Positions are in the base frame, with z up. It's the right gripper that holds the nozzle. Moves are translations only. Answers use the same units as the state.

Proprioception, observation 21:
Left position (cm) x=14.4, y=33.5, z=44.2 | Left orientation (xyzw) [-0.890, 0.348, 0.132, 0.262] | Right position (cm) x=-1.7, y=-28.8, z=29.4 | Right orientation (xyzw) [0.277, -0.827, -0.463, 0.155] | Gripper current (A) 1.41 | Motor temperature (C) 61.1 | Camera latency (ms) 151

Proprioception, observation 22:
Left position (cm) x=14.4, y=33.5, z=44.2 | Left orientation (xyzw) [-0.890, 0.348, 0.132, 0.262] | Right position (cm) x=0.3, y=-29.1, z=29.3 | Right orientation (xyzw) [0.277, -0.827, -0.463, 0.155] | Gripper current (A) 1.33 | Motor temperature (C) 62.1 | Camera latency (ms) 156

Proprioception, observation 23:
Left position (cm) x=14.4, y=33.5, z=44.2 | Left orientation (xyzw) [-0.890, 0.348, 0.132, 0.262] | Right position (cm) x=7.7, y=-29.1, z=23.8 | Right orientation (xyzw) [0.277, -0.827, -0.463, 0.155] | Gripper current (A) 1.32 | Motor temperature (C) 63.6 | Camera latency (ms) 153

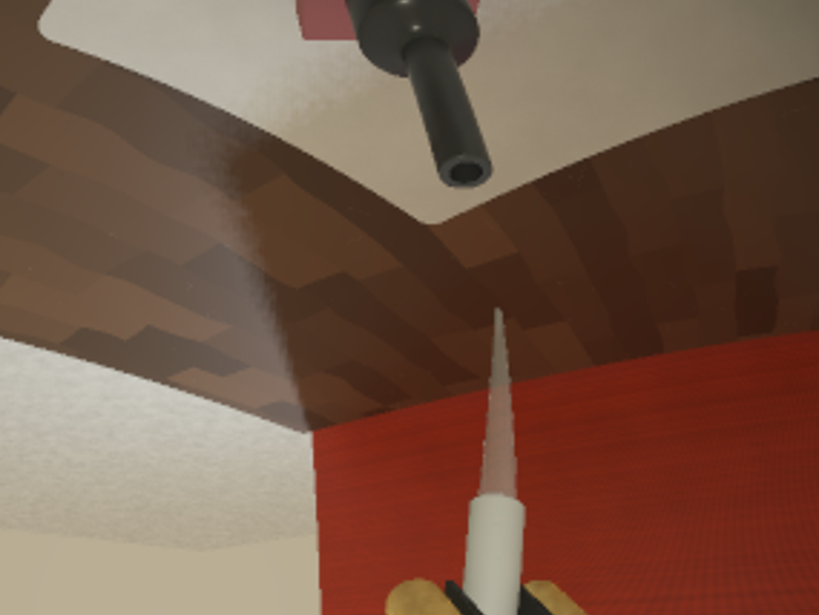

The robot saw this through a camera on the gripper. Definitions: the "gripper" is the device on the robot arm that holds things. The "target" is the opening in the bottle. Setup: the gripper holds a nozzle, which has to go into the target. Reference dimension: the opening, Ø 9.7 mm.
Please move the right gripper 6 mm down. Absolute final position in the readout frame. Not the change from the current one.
x=7.7, y=-29.1, z=23.2
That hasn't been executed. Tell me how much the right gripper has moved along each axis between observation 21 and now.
x=9.4, y=-0.3, z=-5.6
